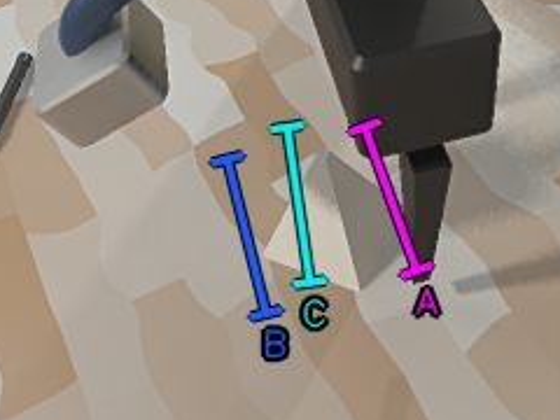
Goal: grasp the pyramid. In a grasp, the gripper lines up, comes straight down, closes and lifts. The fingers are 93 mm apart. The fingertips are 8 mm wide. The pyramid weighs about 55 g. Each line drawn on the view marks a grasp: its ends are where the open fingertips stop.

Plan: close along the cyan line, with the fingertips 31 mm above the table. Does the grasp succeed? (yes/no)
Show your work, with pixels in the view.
Open fingertips: [287, 127] and [309, 282]
Way in: clear.
The fingers overlap it by 13 mm from their tips.
They meet a corner or a slope.
That's too steep for friction to hold.
Answer: no
